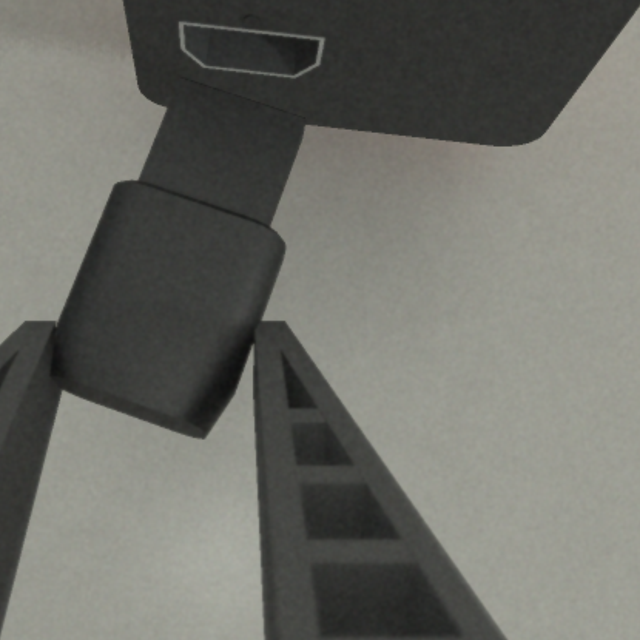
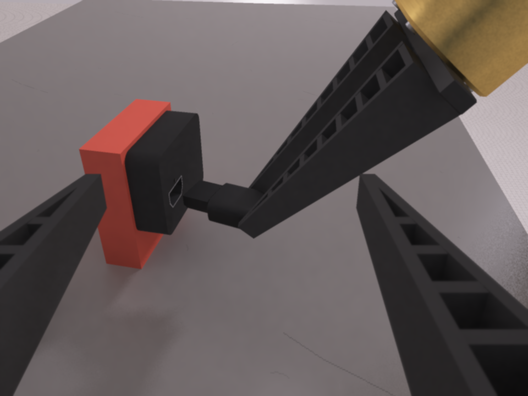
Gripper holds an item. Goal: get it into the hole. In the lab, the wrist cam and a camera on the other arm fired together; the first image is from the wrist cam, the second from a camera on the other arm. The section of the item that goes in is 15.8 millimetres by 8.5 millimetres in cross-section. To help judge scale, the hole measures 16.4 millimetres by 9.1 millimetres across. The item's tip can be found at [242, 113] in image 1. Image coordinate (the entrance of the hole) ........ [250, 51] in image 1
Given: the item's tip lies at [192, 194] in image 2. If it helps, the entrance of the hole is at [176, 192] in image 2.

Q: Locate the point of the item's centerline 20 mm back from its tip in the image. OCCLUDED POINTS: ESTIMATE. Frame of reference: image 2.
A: [227, 203]
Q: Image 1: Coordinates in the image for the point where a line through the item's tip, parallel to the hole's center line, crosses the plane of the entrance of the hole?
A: [250, 52]
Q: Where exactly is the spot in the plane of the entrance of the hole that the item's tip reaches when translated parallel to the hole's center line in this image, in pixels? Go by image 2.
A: [176, 192]
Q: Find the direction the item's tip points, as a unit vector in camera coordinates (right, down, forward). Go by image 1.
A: [0.34, -0.92, 0.21]
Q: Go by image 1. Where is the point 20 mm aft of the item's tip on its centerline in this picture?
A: [185, 260]
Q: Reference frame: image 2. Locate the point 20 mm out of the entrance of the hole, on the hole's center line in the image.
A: [214, 197]
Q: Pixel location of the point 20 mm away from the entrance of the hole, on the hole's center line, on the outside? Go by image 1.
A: [231, 204]
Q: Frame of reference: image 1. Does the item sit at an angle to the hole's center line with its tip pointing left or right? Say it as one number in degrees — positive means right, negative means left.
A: 13
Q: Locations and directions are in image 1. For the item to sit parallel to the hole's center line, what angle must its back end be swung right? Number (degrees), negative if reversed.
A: 13
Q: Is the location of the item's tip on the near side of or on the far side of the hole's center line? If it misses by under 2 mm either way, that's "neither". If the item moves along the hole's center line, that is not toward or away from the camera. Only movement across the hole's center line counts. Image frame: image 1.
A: neither
